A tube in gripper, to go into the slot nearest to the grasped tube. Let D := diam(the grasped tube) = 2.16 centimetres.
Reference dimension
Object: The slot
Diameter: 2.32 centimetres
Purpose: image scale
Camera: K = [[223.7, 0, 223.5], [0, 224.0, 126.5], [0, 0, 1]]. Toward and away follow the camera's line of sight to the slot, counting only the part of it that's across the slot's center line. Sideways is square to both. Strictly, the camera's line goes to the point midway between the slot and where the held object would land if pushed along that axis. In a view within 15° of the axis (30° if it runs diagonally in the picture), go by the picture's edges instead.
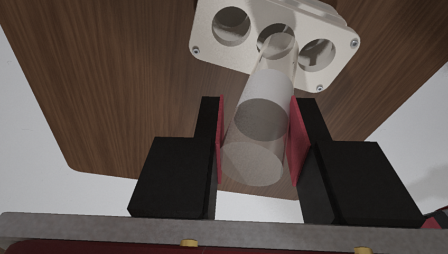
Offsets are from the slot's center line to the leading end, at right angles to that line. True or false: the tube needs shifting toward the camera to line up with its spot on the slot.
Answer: True

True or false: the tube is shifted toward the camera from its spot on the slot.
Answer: False

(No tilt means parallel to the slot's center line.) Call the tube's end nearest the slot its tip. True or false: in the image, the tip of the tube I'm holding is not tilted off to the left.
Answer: True

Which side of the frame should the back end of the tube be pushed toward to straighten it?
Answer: Right

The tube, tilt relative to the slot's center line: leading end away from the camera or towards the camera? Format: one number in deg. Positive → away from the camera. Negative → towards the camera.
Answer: 9

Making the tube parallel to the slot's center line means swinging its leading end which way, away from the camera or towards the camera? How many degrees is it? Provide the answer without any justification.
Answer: towards, 9°
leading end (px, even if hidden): [280, 50]
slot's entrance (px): [275, 42]
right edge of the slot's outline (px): [294, 34]
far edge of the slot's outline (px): [280, 58]
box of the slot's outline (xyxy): [256, 23, 294, 59]
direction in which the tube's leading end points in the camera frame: [0.29, -0.65, 0.70]
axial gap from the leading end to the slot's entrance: 6.3 mm
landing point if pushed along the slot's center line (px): [278, 45]
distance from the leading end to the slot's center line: 2.7 mm
